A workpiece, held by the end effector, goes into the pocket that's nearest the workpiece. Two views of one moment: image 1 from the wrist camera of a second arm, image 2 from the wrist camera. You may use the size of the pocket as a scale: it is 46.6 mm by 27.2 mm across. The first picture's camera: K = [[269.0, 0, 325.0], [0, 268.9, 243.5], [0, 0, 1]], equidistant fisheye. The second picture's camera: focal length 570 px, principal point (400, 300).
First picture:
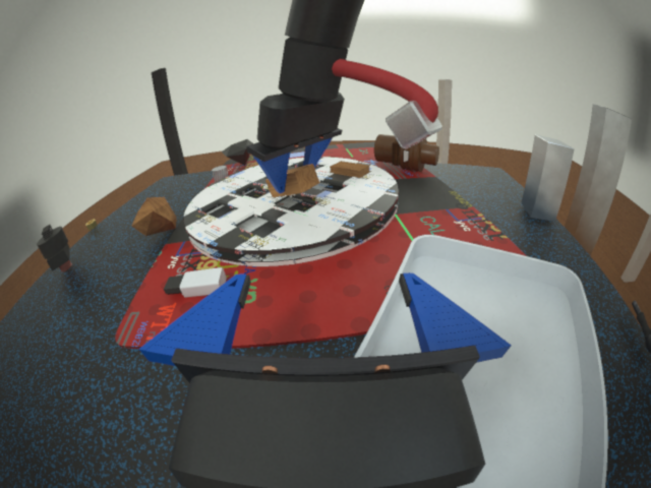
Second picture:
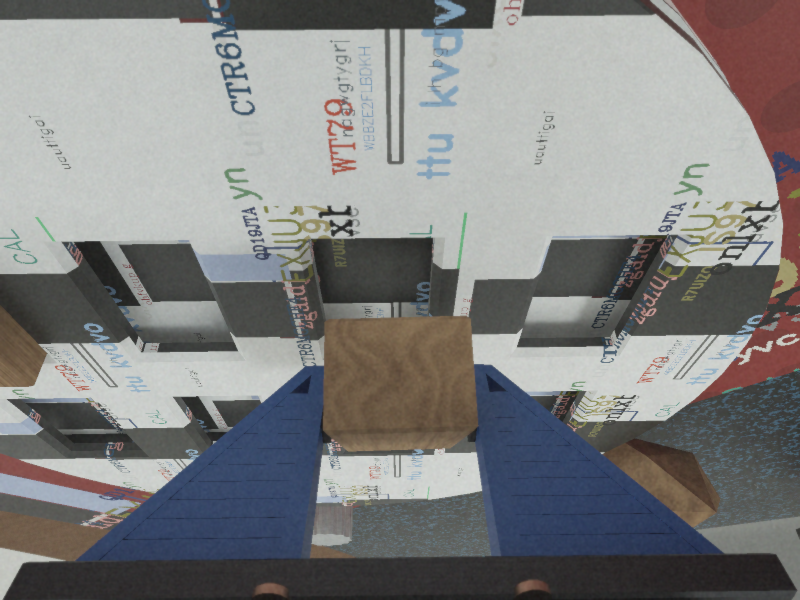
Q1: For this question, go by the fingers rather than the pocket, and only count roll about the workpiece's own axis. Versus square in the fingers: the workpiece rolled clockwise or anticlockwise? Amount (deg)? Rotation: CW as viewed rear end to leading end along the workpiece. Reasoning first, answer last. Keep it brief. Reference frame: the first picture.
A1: Across its leading end, its midline runs from (286, 195) to (303, 186)
Square in the fingers, that would run from (286, 195) to (303, 186)
So it's rolled about 0°
Answer: 0°

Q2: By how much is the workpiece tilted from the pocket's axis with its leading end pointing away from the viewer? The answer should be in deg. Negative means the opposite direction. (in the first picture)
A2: -12

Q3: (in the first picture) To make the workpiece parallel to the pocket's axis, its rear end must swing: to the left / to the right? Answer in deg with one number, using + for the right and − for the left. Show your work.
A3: Leading end at (295, 190)
20 mm back along its center line: (288, 172)
If it were straight, that would be at (292, 172)
The difference has a component of 4.5 px to the left
At about 1.02 px/mm, that's 4.5 / 1.02 = 4.4 mm
Its rear end leans asin(4.4 / 20) = 13° that way, so its leading end points to the right
Answer: 13

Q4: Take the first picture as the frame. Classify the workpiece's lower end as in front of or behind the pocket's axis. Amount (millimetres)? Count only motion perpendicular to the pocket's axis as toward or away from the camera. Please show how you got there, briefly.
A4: The first picture: leading end at (295, 190), pocket at (295, 201)
The second picture: leading end at (397, 346), pocket at (374, 307)
Let g be the gap along the axis, d the offset away from the first picture's camera, and s the offset to the right in the first picture
s ≈ 1.1 mm
In the first picture it looks 10.5 mm out along the axis: 0.91 g + 0.41 d = 10.5
In the second picture it looks 5.0 mm across the axis (right is positive): -0.66 d - 0.75 s = 5.0
Solving: g = 15.5 mm, d = -8.8 mm
Answer: in front, 8.8 mm

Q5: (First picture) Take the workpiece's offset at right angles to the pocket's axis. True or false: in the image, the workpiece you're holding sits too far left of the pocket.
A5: False
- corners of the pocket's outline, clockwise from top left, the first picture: (271, 202), (289, 192), (321, 200), (303, 211)
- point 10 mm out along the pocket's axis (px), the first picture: (294, 192)
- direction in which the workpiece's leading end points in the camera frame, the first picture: [0.32, 0.87, 0.38]
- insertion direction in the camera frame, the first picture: [0.08, 0.83, 0.56]
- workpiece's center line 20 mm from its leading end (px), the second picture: (399, 439)
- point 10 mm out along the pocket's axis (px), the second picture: (374, 342)
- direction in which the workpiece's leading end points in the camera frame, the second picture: [-0.03, -0.95, 0.31]
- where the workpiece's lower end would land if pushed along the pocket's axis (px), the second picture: (396, 290)
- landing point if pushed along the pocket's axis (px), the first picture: (297, 204)
